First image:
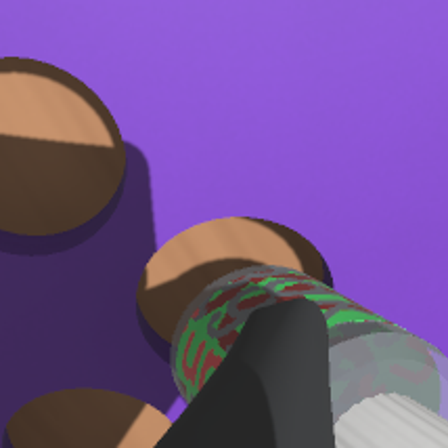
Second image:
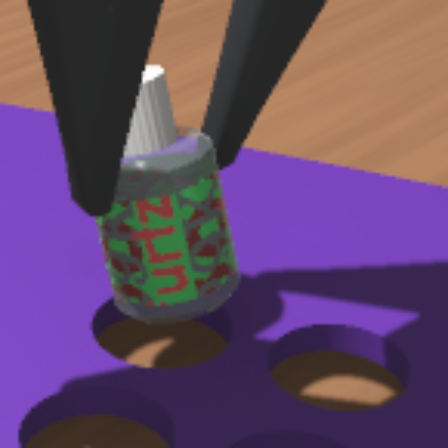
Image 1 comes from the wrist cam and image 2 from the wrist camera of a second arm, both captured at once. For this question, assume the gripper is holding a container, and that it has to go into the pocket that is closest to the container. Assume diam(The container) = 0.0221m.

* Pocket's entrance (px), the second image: (162, 326)
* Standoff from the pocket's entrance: 4.1 mm
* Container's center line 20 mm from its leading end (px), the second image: (156, 194)
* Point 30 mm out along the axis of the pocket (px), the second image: (168, 176)
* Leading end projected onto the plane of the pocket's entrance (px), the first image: (248, 326)
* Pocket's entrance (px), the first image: (236, 304)
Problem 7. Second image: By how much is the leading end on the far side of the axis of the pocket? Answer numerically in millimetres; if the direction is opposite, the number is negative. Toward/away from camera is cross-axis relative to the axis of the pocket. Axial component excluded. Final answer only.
2.6
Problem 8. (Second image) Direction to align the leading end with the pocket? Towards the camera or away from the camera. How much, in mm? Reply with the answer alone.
2.6 mm towards
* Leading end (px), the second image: (179, 299)
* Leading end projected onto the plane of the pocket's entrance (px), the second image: (178, 318)
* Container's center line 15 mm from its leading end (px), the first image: (307, 389)
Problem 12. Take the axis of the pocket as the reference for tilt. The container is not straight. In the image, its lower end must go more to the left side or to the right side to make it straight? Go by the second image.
left
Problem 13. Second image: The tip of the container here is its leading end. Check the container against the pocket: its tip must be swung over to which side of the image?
Left
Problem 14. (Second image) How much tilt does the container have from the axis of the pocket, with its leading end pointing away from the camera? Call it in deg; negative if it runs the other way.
-9
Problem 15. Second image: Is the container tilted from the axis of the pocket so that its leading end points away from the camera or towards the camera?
Towards
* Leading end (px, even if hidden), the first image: (253, 343)
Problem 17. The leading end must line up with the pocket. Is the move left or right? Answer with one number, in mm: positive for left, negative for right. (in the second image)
2.8
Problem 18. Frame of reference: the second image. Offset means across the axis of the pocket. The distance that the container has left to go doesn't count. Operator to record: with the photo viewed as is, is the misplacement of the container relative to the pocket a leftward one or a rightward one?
Rightward
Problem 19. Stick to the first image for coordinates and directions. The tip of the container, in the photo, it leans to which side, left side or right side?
left
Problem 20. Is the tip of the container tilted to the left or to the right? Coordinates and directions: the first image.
The tip is tilted to the left.
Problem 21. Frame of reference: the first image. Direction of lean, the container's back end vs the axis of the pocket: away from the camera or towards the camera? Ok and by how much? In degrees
7° towards
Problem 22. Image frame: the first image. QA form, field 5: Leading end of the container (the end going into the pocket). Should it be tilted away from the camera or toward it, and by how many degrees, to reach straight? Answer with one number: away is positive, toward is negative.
-7°
